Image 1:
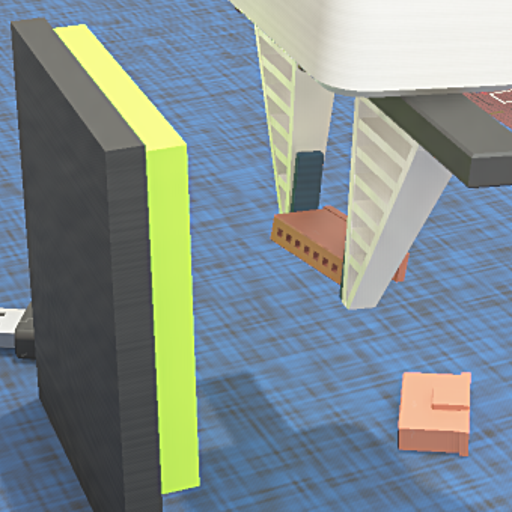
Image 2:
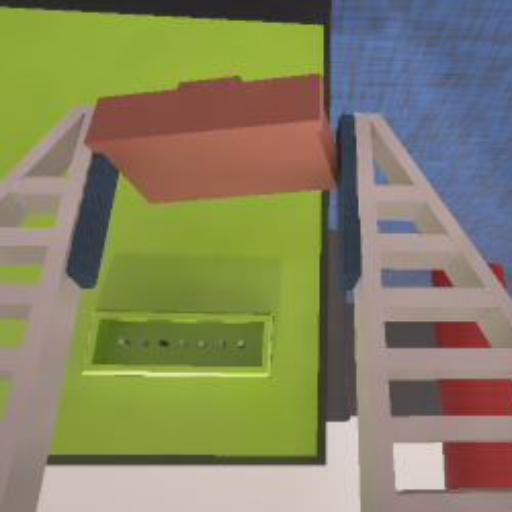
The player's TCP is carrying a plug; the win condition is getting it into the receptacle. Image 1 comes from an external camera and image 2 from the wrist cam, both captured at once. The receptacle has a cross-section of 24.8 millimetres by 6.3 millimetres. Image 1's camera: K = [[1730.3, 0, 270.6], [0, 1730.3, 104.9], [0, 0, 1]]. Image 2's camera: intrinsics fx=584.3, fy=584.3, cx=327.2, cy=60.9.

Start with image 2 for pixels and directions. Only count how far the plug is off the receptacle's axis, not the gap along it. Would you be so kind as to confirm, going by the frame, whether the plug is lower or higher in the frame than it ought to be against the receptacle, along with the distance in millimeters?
Higher, 17.5 mm
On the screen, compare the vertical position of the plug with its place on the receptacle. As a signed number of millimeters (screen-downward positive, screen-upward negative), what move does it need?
+17.5 mm
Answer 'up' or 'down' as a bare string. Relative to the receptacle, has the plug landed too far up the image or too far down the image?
up
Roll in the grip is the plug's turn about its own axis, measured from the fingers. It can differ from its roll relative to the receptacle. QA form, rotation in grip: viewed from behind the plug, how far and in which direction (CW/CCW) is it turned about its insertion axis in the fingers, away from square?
2° CW
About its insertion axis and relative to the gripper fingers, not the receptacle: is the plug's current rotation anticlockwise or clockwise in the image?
clockwise
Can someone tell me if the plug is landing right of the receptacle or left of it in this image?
It's landing right of it.
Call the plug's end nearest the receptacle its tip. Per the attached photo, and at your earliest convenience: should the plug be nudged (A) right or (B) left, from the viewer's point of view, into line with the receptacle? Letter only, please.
B
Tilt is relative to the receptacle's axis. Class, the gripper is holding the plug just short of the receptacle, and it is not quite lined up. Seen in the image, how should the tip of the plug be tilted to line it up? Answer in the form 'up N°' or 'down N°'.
up 11°
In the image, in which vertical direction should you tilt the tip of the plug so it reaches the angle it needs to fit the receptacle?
Up
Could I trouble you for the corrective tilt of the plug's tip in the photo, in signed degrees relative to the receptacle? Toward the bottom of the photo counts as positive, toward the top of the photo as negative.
-11°
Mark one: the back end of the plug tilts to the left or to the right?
left
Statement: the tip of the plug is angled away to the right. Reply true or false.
true
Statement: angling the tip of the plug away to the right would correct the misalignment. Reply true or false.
false
